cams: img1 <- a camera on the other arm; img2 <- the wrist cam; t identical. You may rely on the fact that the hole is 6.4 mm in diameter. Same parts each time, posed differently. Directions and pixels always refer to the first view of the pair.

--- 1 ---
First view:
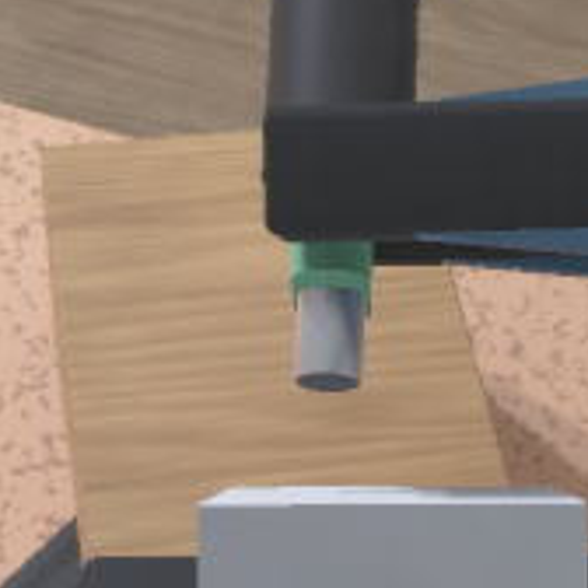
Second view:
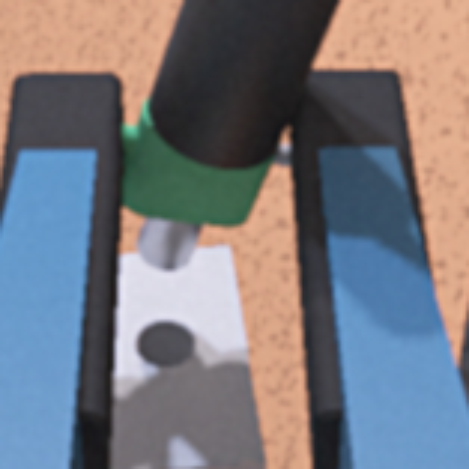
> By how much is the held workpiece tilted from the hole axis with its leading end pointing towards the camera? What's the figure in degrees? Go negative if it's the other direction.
16

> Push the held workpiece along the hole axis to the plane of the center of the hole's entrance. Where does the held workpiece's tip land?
[328, 490]

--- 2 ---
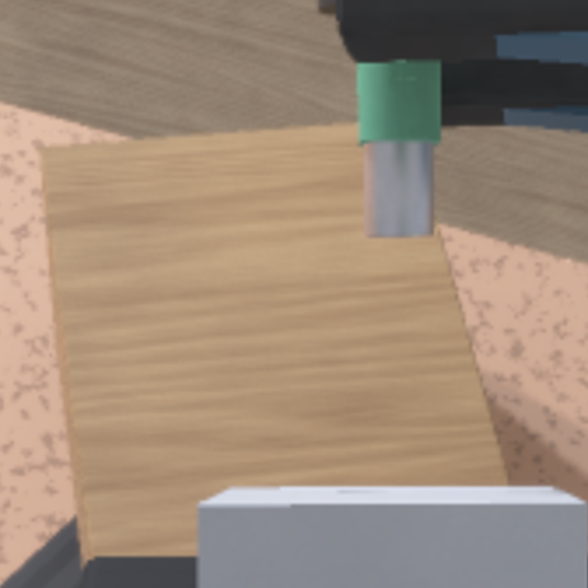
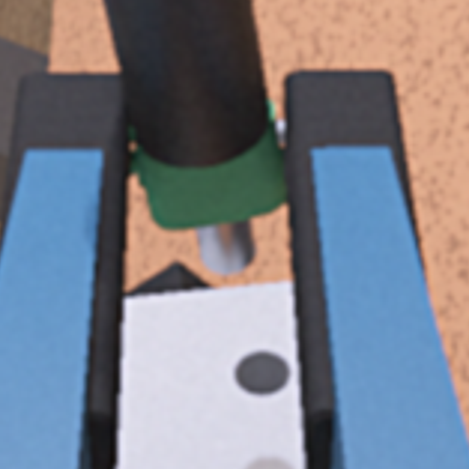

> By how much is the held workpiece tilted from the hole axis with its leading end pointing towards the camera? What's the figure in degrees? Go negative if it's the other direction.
-5

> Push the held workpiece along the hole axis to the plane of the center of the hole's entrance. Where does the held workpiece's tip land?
[399, 492]

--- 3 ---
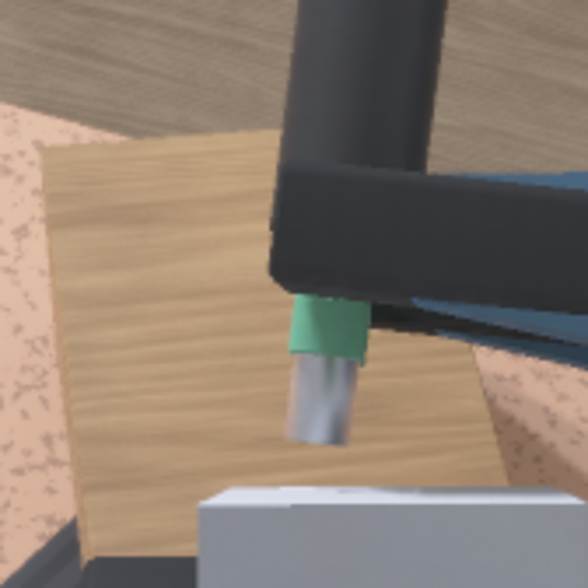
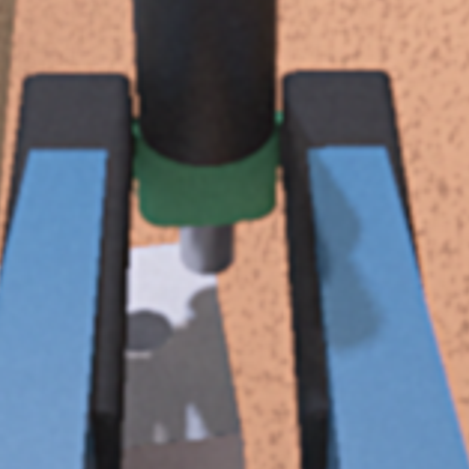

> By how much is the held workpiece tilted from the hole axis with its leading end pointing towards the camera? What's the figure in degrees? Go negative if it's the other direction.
3

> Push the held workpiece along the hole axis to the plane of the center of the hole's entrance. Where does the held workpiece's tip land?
[316, 487]
